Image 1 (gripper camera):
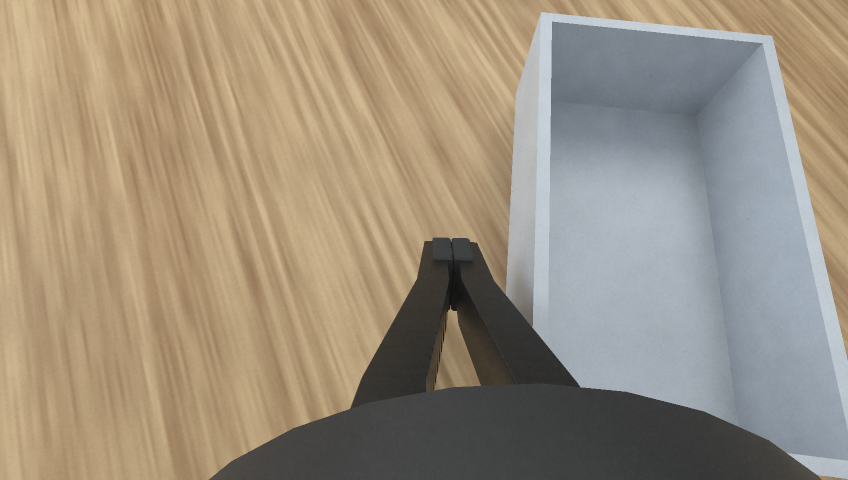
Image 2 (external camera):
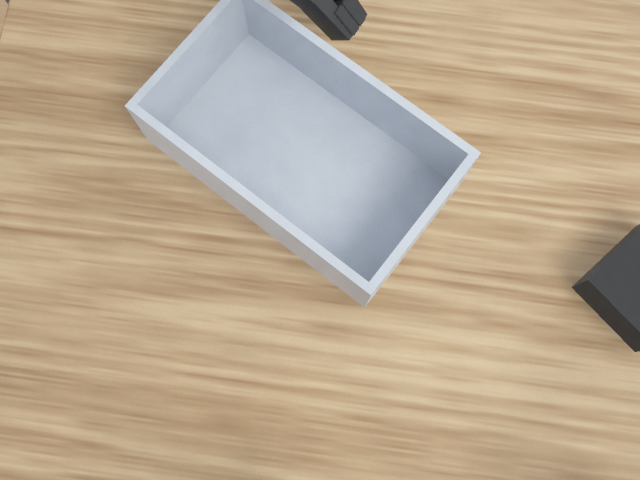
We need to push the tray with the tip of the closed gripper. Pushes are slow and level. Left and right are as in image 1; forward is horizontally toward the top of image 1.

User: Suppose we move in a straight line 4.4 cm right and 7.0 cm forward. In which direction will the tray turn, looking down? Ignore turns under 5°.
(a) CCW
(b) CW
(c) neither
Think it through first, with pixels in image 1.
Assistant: The push goes from (449, 262) to (559, 92).
In image 1, it goes mostly up.
The center of mass is at (633, 235). Projected to the push's height, it's at (641, 227).
The push's line passes left of the center of mass.
Pushing up, left of the center of mass, turns it clockwise.
Answer: b

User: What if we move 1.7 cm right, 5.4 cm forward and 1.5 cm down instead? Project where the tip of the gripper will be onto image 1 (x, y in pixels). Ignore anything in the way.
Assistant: (485, 149)

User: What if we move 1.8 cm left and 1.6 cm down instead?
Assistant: (395, 277)

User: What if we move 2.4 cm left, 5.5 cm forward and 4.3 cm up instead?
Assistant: (371, 28)

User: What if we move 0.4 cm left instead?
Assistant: (438, 262)
